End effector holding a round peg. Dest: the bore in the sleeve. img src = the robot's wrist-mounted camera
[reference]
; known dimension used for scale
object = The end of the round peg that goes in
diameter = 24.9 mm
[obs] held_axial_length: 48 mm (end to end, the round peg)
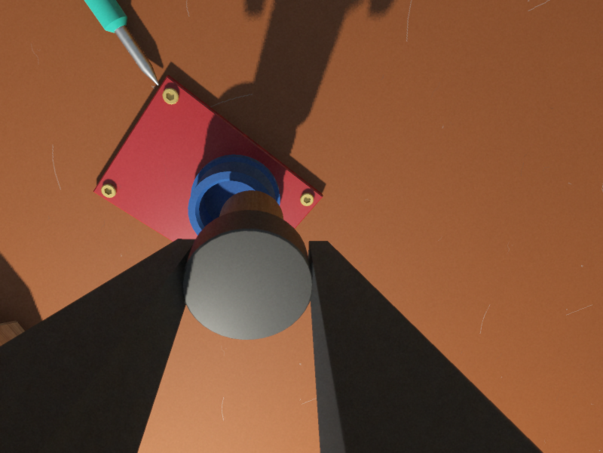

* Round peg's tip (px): (251, 220)
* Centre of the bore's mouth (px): (232, 213)
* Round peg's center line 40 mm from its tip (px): (249, 273)
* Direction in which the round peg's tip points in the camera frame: [-0.10, -0.41, 0.91]
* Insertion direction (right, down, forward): [-0.06, -0.41, 0.91]
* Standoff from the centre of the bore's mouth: 8.7 mm
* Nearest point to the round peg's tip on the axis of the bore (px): (229, 221)
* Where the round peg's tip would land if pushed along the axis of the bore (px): (253, 212)

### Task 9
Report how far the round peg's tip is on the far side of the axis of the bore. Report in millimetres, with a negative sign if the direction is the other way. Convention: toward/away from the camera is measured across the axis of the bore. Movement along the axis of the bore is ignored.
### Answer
-2.6

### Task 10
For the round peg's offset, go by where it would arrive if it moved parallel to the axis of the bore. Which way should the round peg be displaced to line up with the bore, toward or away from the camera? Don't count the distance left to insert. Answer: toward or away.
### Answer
away

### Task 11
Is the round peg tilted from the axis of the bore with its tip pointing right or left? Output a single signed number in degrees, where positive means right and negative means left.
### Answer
-2

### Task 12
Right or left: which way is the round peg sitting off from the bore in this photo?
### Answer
right

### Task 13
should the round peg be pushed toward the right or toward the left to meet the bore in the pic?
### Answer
toward the left
